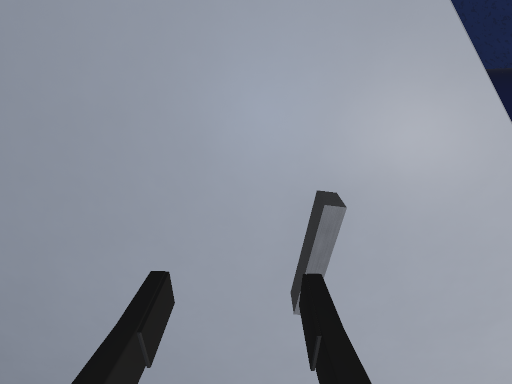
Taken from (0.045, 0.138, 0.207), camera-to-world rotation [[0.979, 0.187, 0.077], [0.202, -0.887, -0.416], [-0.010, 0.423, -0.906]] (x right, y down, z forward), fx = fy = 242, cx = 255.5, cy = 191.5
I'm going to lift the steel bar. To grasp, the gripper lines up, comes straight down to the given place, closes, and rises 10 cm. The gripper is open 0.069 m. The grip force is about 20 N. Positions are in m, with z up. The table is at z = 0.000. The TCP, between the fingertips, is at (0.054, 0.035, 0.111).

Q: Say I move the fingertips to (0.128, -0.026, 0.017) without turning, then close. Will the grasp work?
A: Yes.

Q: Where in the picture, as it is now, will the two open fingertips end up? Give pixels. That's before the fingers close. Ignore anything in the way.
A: (271, 269) and (339, 270)

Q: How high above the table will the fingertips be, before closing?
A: 0.017 m

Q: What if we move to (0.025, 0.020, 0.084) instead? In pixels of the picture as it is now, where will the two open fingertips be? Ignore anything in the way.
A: (140, 264) and (245, 266)
